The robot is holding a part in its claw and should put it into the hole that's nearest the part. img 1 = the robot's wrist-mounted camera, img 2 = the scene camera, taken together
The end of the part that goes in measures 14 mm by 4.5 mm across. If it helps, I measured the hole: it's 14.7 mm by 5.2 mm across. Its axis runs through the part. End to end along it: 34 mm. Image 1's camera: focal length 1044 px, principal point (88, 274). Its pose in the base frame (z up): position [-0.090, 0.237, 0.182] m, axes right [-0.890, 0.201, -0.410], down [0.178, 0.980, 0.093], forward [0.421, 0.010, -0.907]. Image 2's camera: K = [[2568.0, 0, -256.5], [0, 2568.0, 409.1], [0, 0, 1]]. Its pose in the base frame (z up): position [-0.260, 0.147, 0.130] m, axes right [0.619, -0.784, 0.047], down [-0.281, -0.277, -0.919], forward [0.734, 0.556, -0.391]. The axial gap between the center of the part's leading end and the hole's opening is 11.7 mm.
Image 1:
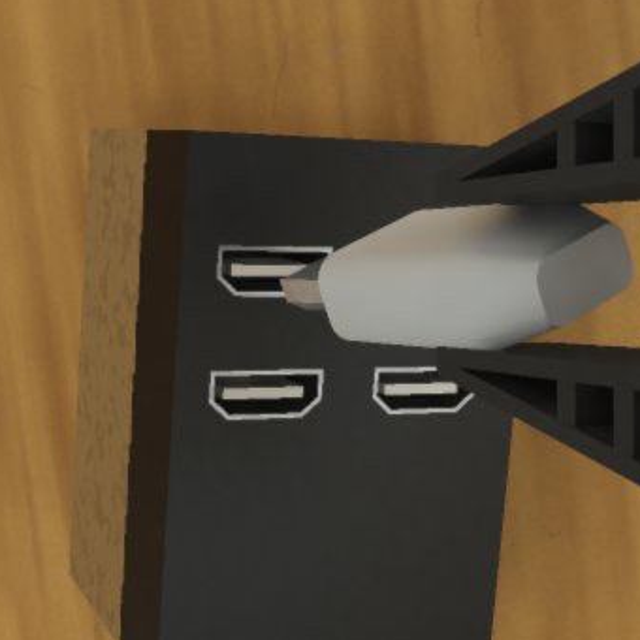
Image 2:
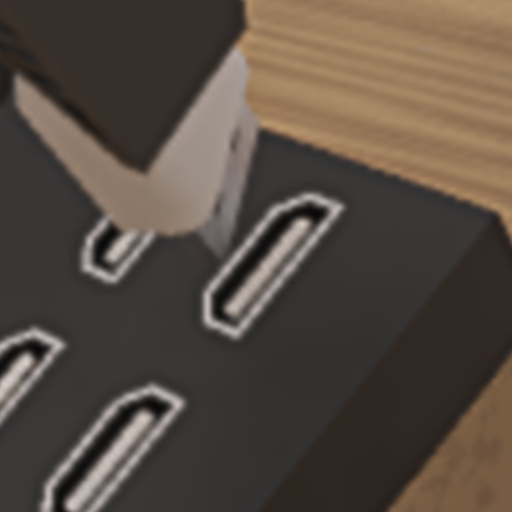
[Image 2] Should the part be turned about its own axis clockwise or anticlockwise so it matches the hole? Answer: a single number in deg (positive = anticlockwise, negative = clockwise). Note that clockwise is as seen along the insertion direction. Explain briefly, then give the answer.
Across its leading end, its midline runs from (194, 193) to (242, 193)
Matched to the hole, that would run from (198, 184) to (238, 202)
So it's rolled about 23° anticlockwise
Answer: -23
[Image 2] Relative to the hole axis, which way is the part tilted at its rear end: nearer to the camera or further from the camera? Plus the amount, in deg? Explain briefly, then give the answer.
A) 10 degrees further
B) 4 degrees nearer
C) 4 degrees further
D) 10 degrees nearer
If it were straight, the part would be seen about 46° from end-on
It's seen about 36° from end-on
Its rear end leans 46 - 36 = 10° nearer to the camera, so its leading end points further from the camera
Answer: D
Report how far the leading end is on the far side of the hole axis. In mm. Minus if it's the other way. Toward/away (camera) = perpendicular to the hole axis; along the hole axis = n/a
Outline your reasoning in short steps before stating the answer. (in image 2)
Image 2: leading end at (218, 193), hole at (264, 261)
Image 1: leading end at (331, 274), hole at (274, 271)
Let g be the gap along the axis, d the offset away from image 2's camera, and s the offset to the right in image 2
s ≈ -0.4 mm
In image 2 it looks 7.1 mm out along the axis: 0.7 g + 0.71 d = 7.1
In image 1 it looks -1.4 mm across the axis (down is positive): 0.97 d - 0.24 s = -1.4
Solving: g = 11.7 mm, d = -1.5 mm
Answer: -1.5
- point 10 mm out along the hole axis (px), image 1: (314, 282)
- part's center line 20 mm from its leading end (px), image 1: (460, 274)
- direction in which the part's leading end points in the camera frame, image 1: [-0.42, 0.00, 0.91]
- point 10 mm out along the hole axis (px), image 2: (223, 192)
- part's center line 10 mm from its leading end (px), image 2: (176, 137)
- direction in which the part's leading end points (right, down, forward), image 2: [0.50, 0.41, 0.77]
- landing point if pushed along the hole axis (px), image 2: (267, 274)
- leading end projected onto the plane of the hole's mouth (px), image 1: (283, 262)
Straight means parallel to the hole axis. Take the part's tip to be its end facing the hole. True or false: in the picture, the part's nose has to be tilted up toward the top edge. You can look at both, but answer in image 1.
True
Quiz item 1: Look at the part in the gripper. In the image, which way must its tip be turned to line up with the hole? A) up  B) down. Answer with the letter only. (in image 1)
A
